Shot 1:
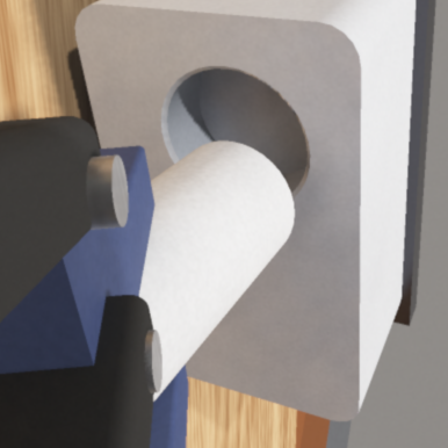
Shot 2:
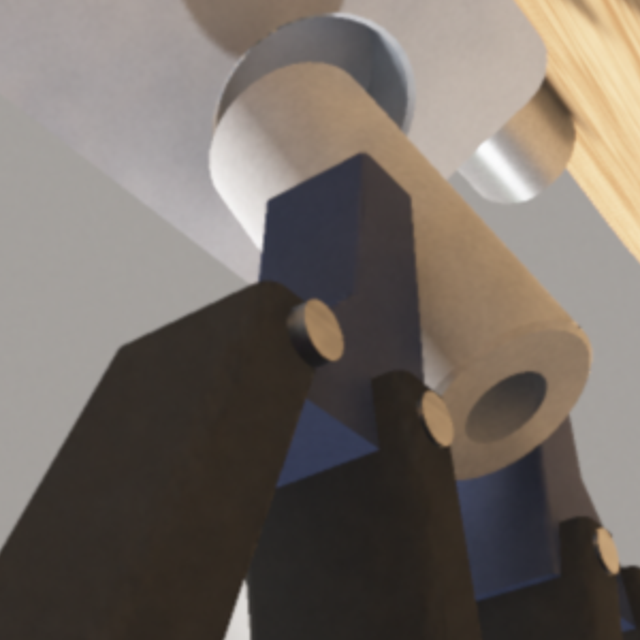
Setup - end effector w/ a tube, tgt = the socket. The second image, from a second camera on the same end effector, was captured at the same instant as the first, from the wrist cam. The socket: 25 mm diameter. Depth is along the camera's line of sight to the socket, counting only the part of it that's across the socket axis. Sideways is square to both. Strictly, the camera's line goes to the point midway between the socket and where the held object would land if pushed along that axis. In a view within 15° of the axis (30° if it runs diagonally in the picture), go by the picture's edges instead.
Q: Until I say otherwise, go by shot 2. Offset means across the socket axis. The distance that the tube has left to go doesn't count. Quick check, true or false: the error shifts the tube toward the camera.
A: True
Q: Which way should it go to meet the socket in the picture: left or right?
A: Right
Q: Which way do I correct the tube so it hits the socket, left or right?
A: right
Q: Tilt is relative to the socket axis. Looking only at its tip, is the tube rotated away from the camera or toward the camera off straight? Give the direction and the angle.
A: Toward the camera, 8°
